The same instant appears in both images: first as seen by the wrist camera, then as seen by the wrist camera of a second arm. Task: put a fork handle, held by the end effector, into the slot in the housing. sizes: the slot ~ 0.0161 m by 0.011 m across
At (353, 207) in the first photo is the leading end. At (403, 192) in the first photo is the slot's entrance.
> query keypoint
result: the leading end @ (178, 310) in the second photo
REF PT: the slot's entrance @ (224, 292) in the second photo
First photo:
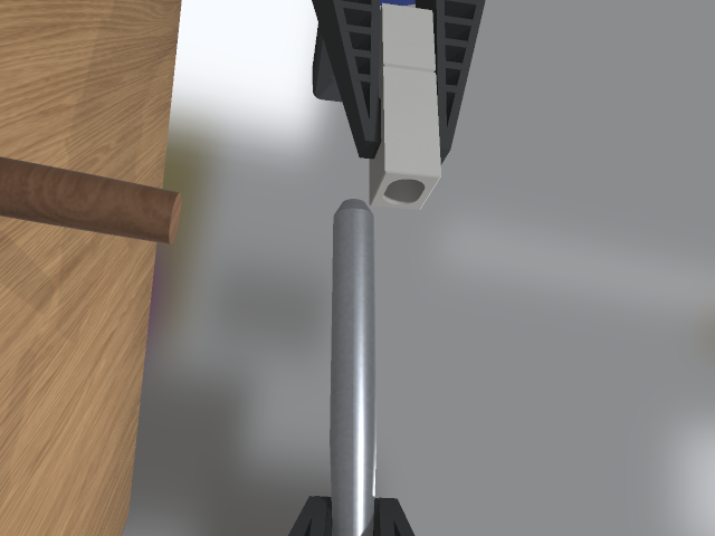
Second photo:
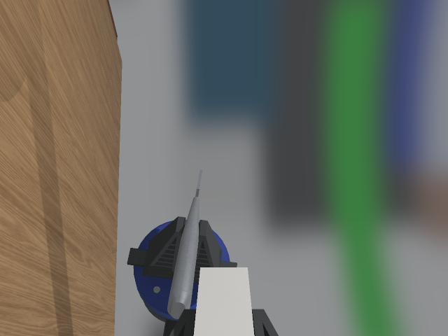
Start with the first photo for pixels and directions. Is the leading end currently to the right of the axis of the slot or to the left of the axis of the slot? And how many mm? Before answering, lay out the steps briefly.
Leading end at (353, 207), slot at (403, 192)
Gap along the axis ≈ 18.9 mm
Pushed straight in, it lands at (354, 140)
Its miss has a component of 48.7 px to the left
Scale that way ≈ 3.64 px/mm
Offset = 48.7 / 3.64 = 13.4 mm
Answer: left, 13.4 mm

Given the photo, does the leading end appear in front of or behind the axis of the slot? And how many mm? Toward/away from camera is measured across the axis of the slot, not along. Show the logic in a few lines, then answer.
The first photo: leading end at (353, 207), slot at (403, 192)
The second photo: leading end at (178, 310), slot at (224, 292)
Let g be the gap along the axis, d the offset away from the first photo's camera, and s the offset to the right in the first photo
s ≈ -13.4 mm
In the first photo it looks 3.2 mm out along the axis: 0.88 g + 0.47 d + 0.02 s = 3.2
In the second photo it looks -7.6 mm out along the axis: 0.62 g + 0.76 d - 0.18 s = -7.6
Solving: g = 19.5 mm, d = -29.0 mm
Answer: in front, 29.0 mm

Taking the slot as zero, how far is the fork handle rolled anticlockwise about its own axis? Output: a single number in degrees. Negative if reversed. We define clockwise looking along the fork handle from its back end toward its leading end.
10

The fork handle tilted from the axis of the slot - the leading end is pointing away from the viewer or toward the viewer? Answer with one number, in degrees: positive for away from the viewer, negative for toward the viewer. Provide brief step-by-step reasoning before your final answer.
If it were straight, the fork handle would be seen about 63° from end-on
It's seen about 63° from end-on
Its back end leans 63 - 63 = 0°
Answer: 0
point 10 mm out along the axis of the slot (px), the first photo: (404, 222)
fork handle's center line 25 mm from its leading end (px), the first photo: (353, 305)
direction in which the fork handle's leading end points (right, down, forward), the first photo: [0.00, -0.93, 0.36]
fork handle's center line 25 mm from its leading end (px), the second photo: (183, 275)
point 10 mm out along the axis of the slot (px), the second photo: (224, 275)
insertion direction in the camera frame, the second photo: [0.00, 0.35, -0.94]

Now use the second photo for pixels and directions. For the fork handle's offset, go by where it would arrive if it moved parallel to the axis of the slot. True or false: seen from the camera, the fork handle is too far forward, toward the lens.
False

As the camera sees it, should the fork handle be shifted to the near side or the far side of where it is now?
the near side

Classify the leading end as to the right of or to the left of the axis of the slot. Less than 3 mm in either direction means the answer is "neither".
left

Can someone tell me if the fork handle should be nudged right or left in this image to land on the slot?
It should be nudged right.

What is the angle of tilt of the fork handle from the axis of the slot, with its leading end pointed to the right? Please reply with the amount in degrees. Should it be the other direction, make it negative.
0
